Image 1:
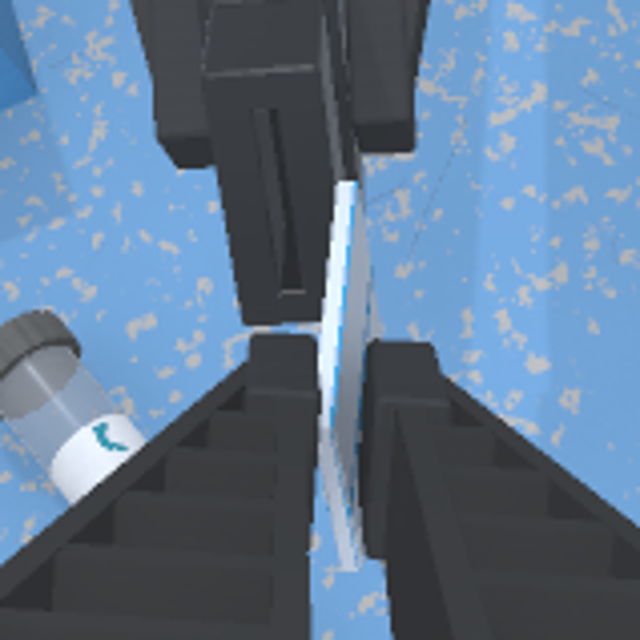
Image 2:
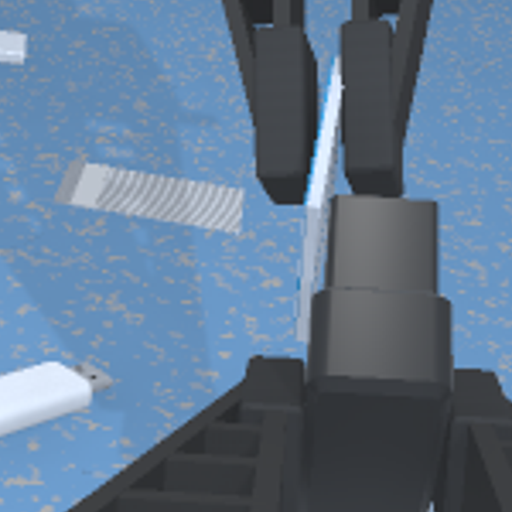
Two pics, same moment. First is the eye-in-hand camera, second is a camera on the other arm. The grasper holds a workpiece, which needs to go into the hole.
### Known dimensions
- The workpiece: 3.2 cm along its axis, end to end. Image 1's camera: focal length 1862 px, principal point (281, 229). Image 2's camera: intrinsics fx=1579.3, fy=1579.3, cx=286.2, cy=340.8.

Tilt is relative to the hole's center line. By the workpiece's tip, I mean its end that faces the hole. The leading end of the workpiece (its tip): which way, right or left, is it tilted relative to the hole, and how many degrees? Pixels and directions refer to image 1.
Right, 3°
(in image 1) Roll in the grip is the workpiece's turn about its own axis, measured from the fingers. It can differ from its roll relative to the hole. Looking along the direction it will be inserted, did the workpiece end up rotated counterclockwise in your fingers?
Yes
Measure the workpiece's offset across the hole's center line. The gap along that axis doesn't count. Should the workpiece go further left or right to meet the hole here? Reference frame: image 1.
left
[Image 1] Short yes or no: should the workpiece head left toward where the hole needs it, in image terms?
Yes
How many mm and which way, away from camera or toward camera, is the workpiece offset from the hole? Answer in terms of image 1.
4 mm away from the camera.
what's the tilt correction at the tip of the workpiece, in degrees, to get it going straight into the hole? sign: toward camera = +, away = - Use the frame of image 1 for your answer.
-10°
